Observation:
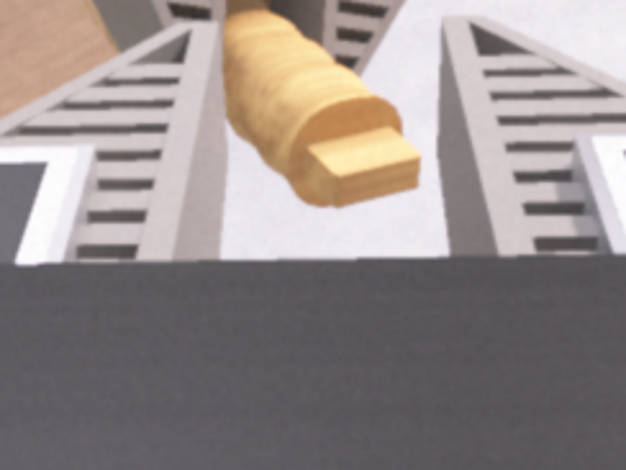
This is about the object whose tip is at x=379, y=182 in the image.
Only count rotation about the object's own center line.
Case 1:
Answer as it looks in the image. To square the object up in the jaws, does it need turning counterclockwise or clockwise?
Clockwise
